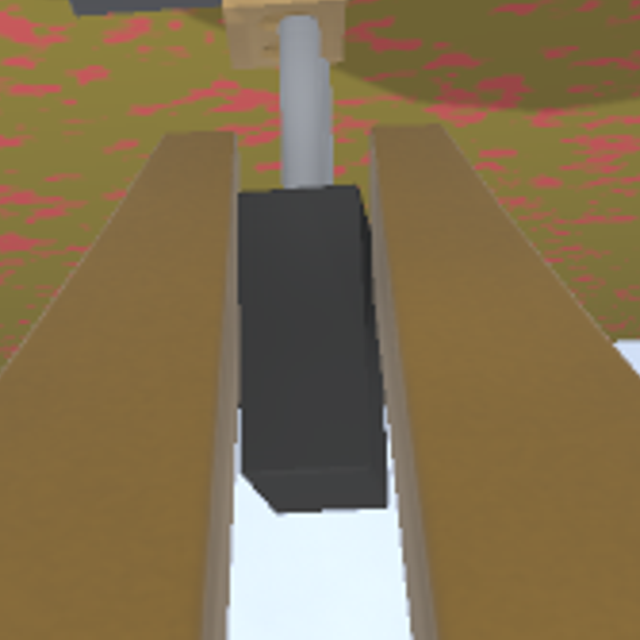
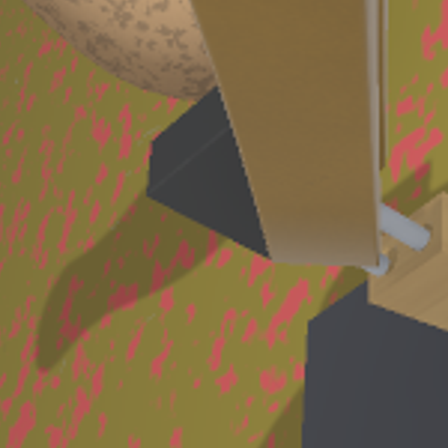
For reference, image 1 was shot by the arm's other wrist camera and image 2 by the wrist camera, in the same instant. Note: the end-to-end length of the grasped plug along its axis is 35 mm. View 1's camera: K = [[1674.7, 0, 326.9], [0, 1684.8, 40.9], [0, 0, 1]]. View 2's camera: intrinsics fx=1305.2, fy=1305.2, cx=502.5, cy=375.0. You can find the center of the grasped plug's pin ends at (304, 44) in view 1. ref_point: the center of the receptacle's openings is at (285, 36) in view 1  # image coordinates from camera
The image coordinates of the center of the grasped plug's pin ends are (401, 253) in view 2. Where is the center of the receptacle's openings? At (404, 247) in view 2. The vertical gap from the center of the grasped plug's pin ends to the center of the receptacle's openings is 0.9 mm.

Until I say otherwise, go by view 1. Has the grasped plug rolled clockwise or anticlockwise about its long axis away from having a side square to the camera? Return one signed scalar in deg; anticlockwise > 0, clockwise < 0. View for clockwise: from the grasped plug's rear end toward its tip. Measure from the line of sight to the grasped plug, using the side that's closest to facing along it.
6

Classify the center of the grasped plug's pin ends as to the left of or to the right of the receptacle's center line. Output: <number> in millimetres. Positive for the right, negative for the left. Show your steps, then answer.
Tip at (304, 44), receptacle at (285, 36)
Gap along the axis ≈ 0.9 mm
Pushed straight in, it lands at (303, 33)
Its miss has a component of 18.1 px to the right
Scale that way ≈ 12.31 px/mm
Offset = 18.1 / 12.31 = 1.5 mm
=> 1.5

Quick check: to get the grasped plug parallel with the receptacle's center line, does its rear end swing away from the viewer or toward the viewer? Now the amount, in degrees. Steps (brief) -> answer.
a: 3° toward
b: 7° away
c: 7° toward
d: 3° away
If it were straight, the grasped plug would be seen about 73° from end-on
It's seen about 66° from end-on
Its rear end leans 73 - 66 = 7° toward the viewer, so its tip points away from the viewer
=> b

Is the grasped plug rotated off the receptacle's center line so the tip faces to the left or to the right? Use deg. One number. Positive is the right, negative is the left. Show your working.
Tip at (304, 44)
30 mm back along its center line: (316, 417)
If it were straight, that would be at (333, 424)
The difference has a component of 16.1 px to the left
At about 13.38 px/mm, that's 16.1 / 13.38 = 1.2 mm
Its rear end leans asin(1.2 / 30) = 2° that way, so its tip points to the right
=> 2

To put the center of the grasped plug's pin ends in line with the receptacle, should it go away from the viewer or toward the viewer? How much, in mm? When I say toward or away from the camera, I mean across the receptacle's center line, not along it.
Away, 0.5 mm

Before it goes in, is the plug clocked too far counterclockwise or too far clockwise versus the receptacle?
counterclockwise

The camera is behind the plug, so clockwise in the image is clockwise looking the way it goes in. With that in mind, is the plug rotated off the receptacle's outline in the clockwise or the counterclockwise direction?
It's rotated off in the counterclockwise direction.
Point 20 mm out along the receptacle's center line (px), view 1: (303, 282)
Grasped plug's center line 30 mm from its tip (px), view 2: (225, 153)
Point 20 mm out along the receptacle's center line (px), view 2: (280, 198)
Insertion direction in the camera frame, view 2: [0.77, 0.27, 0.58]
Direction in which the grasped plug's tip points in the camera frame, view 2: [0.68, 0.35, 0.65]
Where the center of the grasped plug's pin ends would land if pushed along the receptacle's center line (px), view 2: (406, 255)

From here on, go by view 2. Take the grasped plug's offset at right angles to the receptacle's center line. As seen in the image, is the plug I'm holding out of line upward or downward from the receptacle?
downward
